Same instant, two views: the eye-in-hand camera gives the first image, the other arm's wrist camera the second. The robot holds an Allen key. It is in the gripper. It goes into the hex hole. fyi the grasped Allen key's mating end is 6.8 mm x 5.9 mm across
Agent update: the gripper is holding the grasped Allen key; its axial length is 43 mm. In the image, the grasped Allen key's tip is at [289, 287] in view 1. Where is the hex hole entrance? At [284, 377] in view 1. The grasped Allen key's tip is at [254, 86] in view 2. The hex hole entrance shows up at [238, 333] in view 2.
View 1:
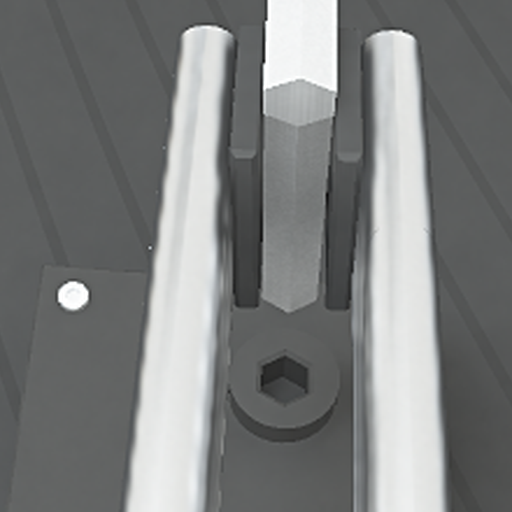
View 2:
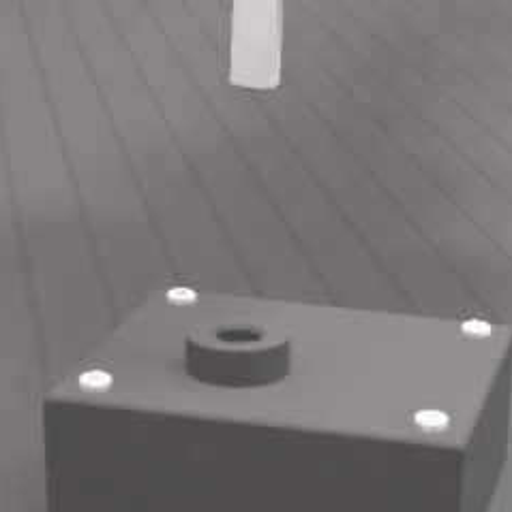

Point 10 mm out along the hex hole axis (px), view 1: [288, 346]
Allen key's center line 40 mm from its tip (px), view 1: [300, 64]
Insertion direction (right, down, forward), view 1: [-0.05, 0.68, 0.73]
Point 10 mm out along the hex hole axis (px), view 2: [238, 265]
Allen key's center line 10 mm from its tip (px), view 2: [258, 10]
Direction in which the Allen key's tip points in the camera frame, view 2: [-0.09, 0.90, 0.43]
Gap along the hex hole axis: 34.2 mm
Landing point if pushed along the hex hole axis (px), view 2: [252, 325]
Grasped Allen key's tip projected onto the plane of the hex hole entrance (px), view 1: [276, 404]

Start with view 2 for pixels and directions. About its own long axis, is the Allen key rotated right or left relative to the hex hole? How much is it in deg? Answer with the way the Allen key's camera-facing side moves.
0.0°

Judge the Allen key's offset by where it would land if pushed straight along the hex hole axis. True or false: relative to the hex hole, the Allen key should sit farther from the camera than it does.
False

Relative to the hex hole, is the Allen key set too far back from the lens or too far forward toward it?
Too far back from the lens, 3.6 mm.

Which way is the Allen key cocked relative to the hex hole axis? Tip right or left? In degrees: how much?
Left, 1.8°
